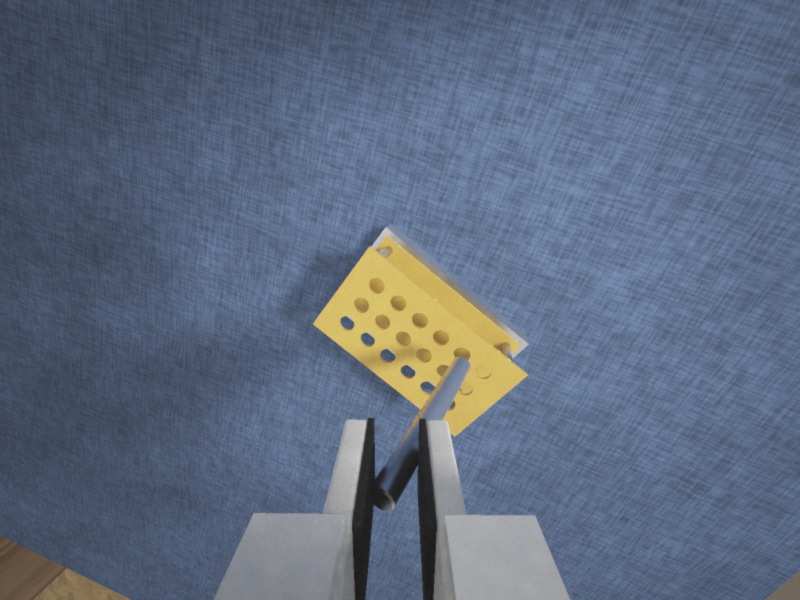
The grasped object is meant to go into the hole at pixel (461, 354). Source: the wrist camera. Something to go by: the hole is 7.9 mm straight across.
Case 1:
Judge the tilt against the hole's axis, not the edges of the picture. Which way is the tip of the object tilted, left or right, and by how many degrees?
Right, 14 degrees

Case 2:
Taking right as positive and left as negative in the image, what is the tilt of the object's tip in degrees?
14°

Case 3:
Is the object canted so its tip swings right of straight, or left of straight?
Right

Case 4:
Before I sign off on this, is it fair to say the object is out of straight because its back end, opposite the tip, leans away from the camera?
Yes

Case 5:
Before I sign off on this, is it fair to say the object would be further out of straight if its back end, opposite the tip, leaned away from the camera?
Yes

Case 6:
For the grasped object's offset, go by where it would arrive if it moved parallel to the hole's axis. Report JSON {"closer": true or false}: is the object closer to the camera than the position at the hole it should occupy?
{"closer": true}
